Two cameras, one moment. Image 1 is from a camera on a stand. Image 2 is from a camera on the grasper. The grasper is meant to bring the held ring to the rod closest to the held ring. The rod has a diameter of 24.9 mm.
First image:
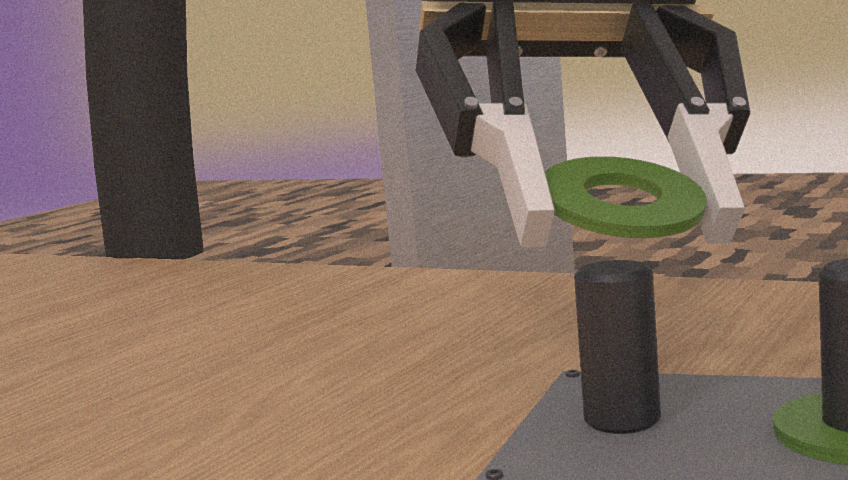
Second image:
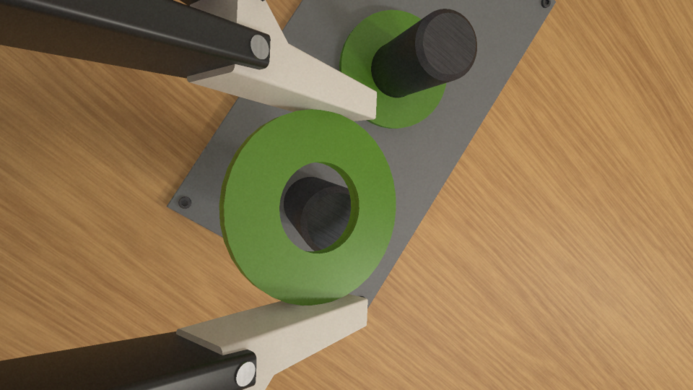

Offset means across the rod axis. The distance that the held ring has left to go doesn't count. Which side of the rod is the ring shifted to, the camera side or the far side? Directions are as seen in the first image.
The far side, 14 mm.
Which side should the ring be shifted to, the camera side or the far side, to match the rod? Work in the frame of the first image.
The camera side, 14 mm.
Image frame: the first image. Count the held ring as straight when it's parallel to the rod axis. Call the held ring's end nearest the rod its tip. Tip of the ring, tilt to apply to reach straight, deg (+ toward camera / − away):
15°
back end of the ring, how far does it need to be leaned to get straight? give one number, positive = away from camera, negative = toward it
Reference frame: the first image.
+15°
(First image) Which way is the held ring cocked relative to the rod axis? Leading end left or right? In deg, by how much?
Left, 10°
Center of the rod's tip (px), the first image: (612, 267)
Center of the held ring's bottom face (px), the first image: (621, 200)
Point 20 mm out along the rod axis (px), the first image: (608, 205)
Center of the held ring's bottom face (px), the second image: (314, 206)
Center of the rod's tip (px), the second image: (337, 223)
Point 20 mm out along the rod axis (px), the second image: (354, 235)
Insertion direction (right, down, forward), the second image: [-0.28, -0.11, 0.95]
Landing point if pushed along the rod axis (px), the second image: (303, 198)
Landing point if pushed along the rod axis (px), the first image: (624, 257)
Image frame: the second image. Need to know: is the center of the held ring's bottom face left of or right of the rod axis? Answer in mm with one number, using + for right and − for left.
-12
